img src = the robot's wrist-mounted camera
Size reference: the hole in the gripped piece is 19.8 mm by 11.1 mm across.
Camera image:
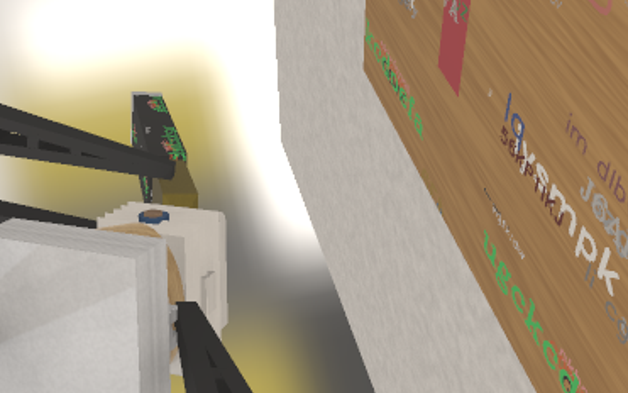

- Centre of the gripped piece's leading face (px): (190, 264)
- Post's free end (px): (180, 228)
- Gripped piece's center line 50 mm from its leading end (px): (73, 350)
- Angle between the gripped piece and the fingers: 33°
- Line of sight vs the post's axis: 21°
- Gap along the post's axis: 30.2 mm
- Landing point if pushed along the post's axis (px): (176, 220)
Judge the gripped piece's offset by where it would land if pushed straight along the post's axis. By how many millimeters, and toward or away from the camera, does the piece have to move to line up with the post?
2.6 mm away from the camera.
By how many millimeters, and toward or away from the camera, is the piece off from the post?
2.6 mm toward the camera.
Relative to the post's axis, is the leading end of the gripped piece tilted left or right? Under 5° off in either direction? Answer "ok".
Right
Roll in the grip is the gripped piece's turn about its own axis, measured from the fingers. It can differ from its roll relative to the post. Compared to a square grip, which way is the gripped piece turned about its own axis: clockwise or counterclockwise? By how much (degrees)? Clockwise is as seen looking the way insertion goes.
Counterclockwise, 4°
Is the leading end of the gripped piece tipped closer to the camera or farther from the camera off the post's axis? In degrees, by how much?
Farther, 12°
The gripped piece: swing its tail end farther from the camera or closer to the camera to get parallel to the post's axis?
Farther
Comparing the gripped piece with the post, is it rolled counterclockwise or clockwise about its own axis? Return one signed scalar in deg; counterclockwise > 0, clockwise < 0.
4
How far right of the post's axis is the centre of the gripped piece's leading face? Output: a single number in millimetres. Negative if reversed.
-0.2
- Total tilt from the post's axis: 32°
